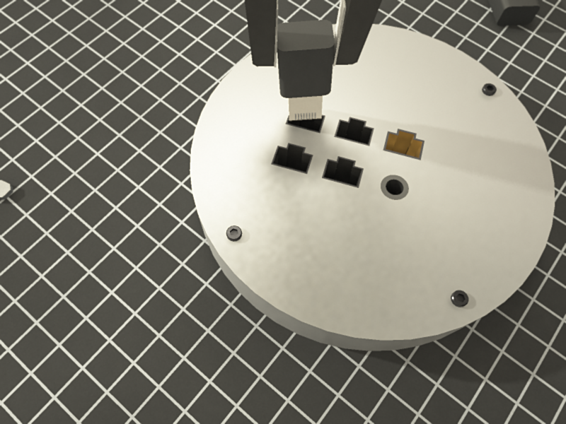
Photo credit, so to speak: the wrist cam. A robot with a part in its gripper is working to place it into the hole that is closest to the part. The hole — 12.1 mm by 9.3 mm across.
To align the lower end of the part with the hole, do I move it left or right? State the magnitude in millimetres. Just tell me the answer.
Right, 0.6 mm

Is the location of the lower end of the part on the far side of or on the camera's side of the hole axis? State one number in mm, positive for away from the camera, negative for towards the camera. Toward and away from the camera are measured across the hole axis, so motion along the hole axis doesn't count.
0.6

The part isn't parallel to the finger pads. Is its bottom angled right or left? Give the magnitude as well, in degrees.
Right, 4°

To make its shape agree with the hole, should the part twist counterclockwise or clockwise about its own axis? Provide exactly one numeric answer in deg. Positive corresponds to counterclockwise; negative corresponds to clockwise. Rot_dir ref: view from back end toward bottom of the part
-20

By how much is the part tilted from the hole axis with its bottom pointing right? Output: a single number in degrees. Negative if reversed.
4

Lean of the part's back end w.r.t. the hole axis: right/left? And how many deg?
Left, 4°
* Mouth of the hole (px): (305, 119)
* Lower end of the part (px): (304, 112)
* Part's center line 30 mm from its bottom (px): (304, 51)
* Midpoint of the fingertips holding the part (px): (304, 60)
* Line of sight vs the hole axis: 36°
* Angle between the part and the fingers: 4°

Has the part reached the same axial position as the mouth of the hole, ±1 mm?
No
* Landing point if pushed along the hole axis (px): (304, 118)
